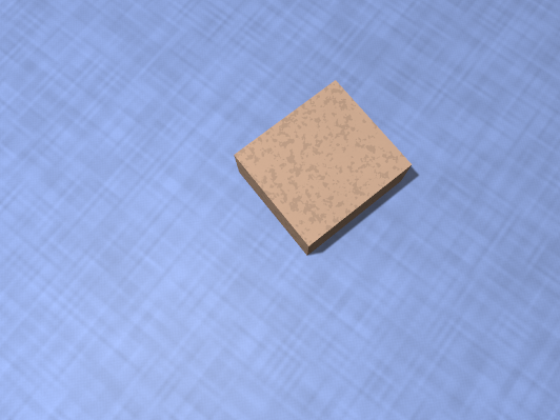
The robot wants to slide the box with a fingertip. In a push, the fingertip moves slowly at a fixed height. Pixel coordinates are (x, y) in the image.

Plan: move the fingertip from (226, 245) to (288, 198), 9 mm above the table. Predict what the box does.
It slides along with almost no turn.
